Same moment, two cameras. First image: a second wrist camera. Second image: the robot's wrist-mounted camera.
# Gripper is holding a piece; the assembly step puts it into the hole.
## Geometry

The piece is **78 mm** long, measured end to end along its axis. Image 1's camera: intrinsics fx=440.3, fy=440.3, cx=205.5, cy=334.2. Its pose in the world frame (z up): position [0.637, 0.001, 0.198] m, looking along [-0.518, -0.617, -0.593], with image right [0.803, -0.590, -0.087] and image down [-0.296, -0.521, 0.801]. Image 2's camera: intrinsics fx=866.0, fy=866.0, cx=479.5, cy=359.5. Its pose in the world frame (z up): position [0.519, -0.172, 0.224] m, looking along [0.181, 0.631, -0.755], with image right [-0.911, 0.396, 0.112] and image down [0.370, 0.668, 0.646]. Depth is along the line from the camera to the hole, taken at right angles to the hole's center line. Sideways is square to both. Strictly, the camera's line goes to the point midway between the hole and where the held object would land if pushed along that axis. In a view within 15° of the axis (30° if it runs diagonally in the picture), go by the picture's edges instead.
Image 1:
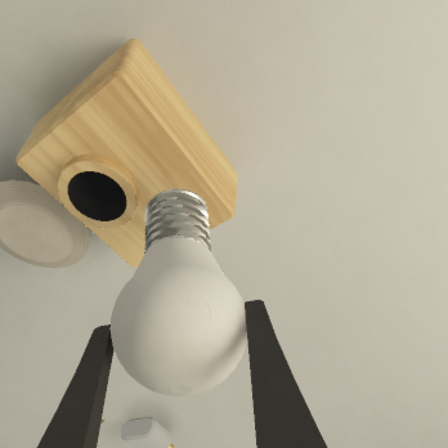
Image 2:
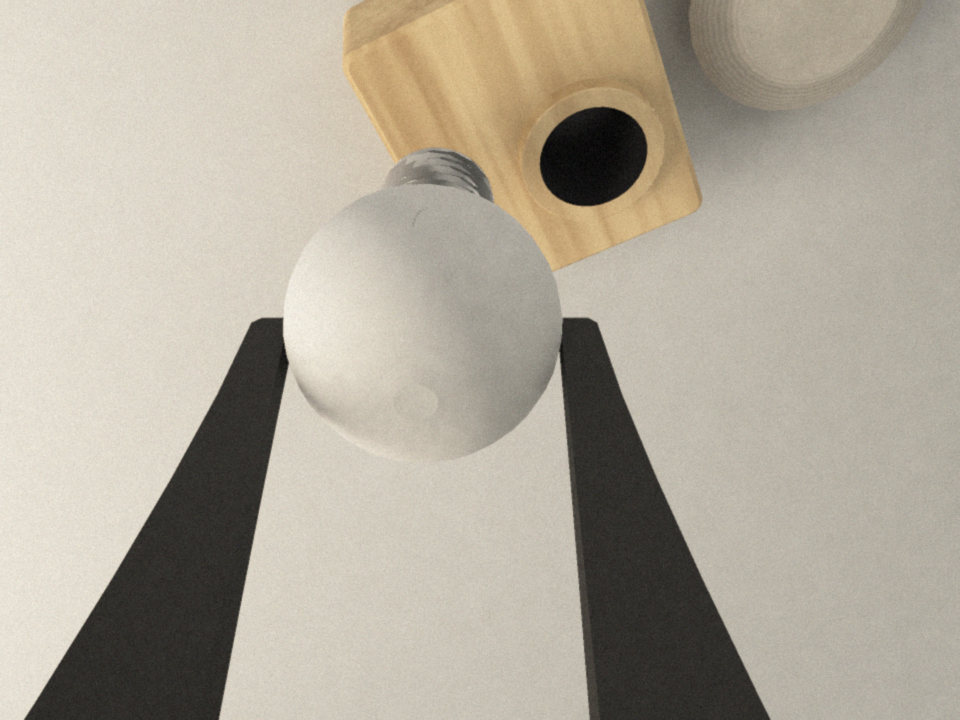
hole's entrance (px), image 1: [97, 197]
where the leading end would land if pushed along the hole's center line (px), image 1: [181, 186]
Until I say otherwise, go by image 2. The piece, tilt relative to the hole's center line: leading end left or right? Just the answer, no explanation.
right
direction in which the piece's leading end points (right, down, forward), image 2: [0.00, -0.54, 0.84]
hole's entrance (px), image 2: [593, 158]
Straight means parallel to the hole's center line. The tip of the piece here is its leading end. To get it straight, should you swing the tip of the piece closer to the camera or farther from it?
closer
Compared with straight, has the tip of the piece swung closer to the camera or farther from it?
farther
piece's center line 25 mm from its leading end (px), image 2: [432, 247]
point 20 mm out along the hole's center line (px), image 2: [612, 200]
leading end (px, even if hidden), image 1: [176, 211]
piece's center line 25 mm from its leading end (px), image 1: [178, 259]
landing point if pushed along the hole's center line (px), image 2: [432, 164]
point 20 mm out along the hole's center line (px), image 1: [86, 226]
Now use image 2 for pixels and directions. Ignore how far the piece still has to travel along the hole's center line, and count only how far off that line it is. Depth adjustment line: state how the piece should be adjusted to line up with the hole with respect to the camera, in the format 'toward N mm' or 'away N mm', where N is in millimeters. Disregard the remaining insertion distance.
away 11.9 mm
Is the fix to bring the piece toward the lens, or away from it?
Away from the lens, 11.9 mm.
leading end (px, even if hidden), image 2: [437, 200]
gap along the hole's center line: 16.8 mm
